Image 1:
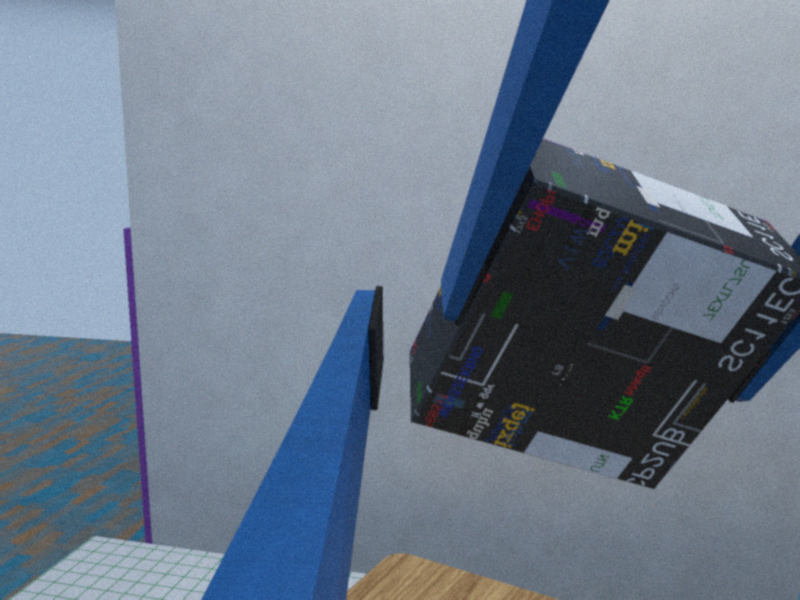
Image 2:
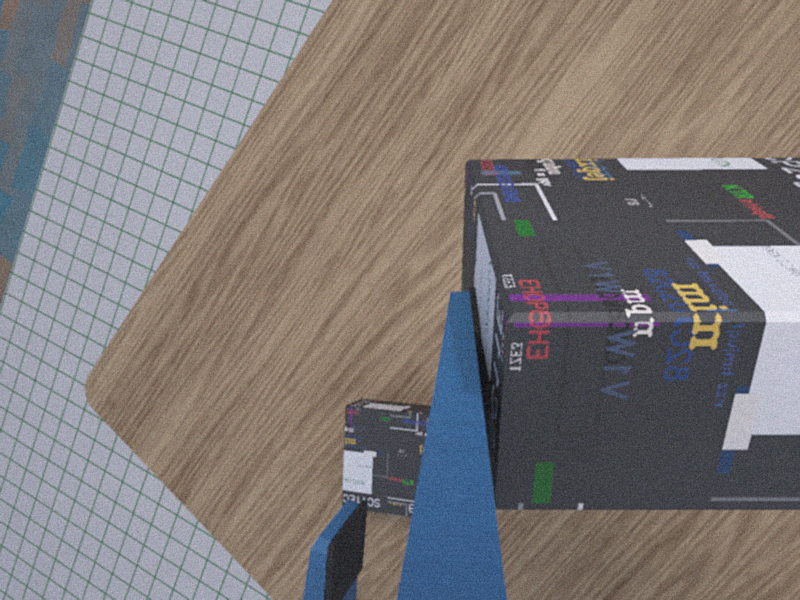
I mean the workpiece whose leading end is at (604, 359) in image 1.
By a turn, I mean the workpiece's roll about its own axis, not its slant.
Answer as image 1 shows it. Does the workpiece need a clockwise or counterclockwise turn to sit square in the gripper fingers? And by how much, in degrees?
2° counterclockwise
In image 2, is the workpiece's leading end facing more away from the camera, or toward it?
away
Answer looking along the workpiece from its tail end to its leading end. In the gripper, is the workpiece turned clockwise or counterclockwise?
counterclockwise
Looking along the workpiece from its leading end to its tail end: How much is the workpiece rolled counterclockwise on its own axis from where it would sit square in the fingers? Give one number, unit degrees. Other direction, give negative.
-2
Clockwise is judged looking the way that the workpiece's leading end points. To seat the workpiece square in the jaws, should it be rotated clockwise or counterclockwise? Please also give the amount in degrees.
2° clockwise
